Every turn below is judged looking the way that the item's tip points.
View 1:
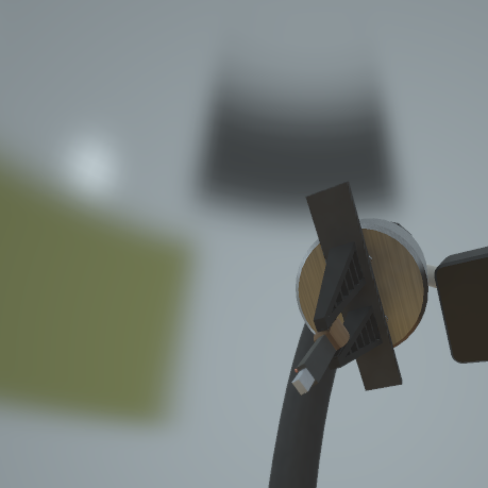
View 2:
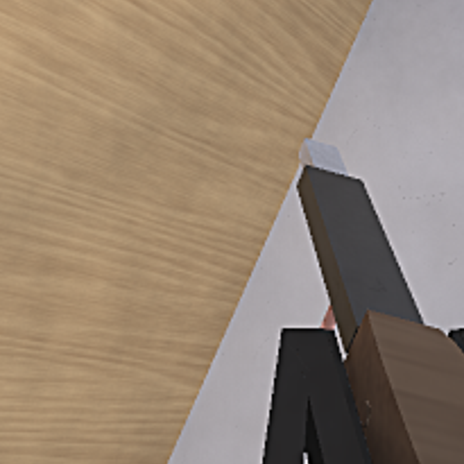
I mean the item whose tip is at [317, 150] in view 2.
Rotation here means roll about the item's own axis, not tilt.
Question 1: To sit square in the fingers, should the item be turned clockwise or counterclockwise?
counterclockwise
